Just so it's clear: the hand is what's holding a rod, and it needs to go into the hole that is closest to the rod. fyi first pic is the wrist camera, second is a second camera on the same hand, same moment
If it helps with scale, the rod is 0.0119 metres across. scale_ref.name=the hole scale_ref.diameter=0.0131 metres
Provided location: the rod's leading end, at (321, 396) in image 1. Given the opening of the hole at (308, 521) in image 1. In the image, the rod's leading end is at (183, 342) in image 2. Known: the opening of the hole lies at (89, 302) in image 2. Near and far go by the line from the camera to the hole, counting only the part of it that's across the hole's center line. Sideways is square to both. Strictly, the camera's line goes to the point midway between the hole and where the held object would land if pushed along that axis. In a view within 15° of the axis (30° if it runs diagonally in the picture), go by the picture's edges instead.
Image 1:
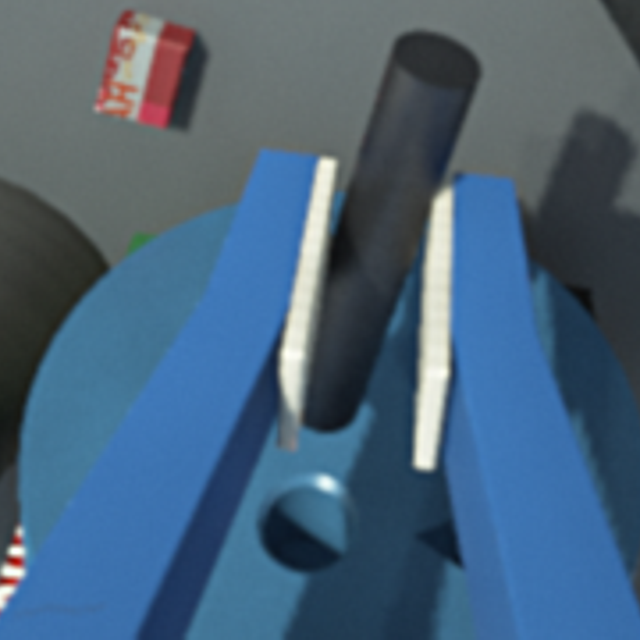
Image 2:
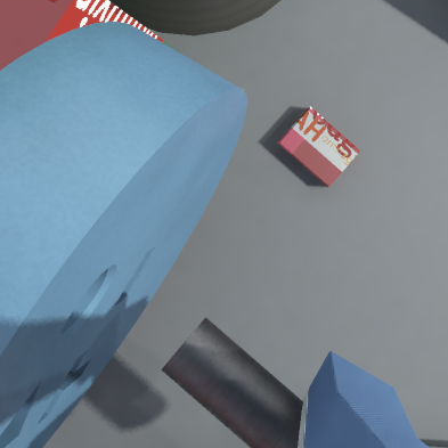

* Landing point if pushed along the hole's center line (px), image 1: (313, 483)
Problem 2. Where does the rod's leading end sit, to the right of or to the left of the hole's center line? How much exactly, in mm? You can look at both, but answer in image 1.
0 mm
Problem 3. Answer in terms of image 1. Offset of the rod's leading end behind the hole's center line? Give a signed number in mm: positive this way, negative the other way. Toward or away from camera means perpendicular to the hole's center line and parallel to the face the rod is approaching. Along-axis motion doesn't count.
6
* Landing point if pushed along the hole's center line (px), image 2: (101, 295)
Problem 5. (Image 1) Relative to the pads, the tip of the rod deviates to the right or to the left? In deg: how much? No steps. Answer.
Left, 10 degrees
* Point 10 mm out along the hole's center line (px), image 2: (136, 330)
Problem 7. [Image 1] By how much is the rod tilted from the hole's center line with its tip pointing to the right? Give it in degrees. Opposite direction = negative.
-10
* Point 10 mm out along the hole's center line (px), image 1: (312, 473)
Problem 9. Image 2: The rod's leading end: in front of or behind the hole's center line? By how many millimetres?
Behind, 6 mm
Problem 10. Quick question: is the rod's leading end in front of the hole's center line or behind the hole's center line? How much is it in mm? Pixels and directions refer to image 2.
Behind, 6 mm
